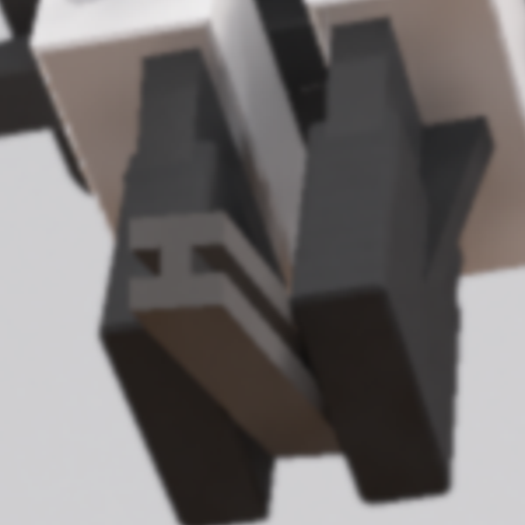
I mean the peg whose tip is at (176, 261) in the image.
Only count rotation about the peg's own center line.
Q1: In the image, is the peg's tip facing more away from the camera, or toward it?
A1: Toward
